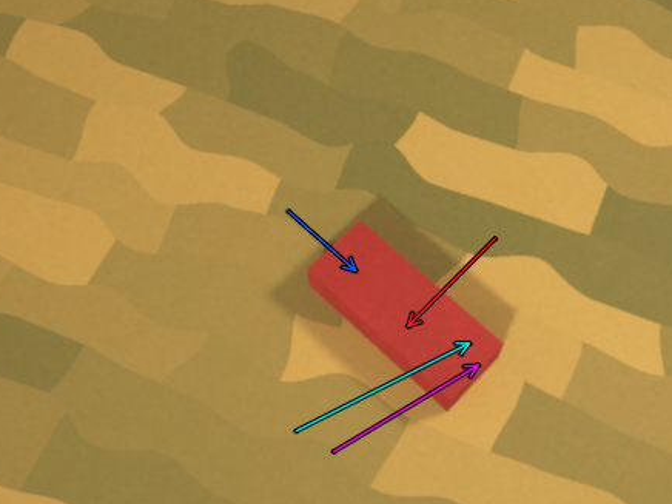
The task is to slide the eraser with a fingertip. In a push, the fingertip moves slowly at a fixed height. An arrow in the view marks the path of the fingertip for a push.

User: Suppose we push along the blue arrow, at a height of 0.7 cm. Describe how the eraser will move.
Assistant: It slides along with almost no turn.
